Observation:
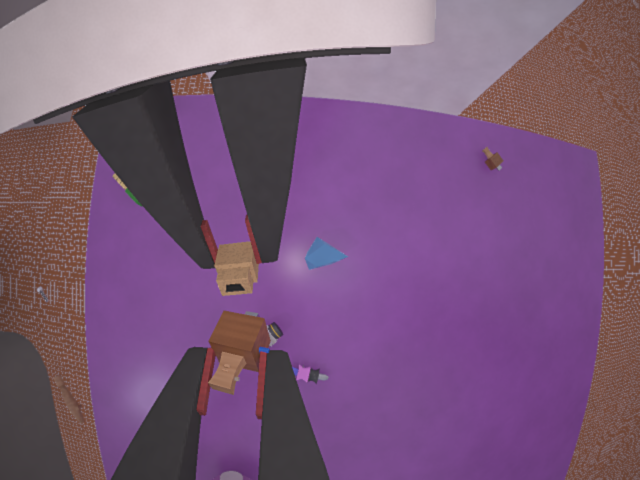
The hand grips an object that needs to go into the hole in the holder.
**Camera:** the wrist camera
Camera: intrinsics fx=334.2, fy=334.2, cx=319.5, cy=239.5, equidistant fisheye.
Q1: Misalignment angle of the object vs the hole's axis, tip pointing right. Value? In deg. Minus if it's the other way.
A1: +16
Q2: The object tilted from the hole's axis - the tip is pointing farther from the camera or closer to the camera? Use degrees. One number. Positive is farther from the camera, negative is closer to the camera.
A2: -6
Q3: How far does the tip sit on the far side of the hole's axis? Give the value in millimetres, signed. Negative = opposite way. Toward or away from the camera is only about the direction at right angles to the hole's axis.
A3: +0.6
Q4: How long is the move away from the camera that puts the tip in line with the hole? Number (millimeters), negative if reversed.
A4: -0.6
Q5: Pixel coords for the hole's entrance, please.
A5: [234, 287]
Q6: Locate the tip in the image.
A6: [252, 314]
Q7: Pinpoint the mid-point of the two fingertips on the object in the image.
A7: [237, 351]
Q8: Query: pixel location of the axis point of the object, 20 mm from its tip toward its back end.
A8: [234, 356]
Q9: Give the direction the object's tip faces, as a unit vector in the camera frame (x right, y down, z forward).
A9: [0.21, -0.63, 0.75]
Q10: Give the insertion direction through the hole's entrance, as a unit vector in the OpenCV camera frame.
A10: [-0.09, -0.61, 0.78]
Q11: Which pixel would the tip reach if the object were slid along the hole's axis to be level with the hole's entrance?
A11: [254, 291]
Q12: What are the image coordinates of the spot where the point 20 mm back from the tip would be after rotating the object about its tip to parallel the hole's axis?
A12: [250, 357]
